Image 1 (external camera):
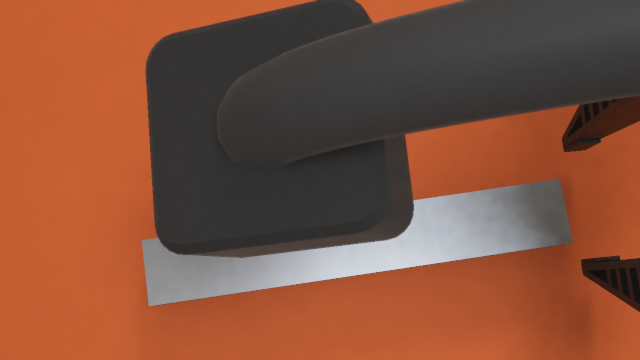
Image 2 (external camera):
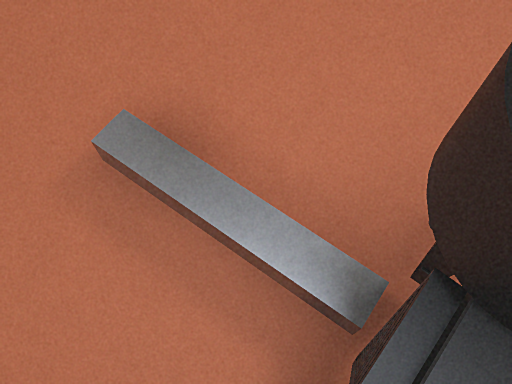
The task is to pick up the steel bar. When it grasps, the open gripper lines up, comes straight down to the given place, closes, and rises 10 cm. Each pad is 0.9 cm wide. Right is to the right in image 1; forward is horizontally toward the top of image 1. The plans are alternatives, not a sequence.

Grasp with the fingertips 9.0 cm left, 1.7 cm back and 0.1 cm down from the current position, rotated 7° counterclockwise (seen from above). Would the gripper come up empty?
No

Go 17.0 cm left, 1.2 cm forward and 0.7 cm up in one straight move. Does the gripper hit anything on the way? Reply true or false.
true
